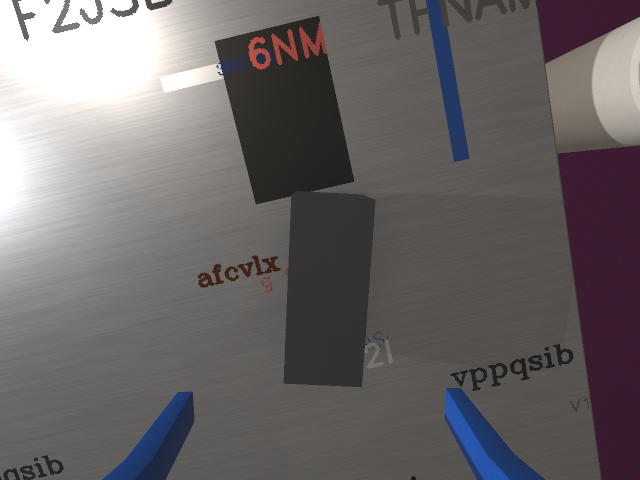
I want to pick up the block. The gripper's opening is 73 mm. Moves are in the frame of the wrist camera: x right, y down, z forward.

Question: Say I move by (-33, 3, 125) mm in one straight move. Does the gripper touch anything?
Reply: Yes.

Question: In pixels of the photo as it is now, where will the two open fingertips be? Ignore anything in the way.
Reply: (204, 325) and (325, 323)

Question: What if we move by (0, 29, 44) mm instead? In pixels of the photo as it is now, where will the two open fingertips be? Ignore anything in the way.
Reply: (228, 435) and (411, 433)

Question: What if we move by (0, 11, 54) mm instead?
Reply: (233, 379) and (405, 377)

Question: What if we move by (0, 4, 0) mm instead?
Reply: (193, 422) and (444, 418)

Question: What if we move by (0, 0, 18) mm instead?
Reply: (210, 384) and (428, 382)

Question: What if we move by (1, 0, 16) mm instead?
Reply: (213, 387) and (434, 384)

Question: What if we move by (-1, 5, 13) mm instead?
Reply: (203, 405) and (430, 402)
